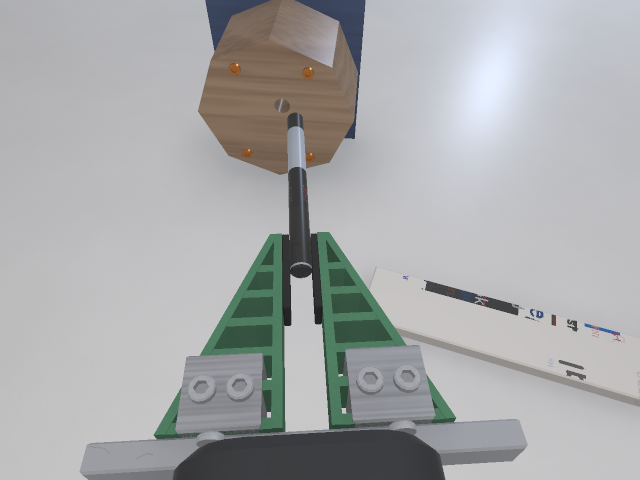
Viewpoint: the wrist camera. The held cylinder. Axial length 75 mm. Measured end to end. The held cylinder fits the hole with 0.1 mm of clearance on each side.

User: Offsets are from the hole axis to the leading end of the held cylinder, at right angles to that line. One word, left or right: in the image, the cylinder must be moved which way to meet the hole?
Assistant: left
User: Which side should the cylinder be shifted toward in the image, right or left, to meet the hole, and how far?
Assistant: Left, 6.1 mm
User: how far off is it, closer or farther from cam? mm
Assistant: closer, 2.5 mm
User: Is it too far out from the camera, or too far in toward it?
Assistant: Too far in toward the camera, 2.5 mm.
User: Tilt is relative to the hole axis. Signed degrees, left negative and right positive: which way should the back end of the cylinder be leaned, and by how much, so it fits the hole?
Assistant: -8°
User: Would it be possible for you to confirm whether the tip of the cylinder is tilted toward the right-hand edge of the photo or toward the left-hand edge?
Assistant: It is tilted toward the left-hand edge.
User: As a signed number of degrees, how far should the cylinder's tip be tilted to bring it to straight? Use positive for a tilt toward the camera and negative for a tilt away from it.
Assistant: +5°
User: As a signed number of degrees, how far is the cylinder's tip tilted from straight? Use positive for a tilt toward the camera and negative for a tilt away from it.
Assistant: -5°
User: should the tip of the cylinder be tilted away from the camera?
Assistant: no
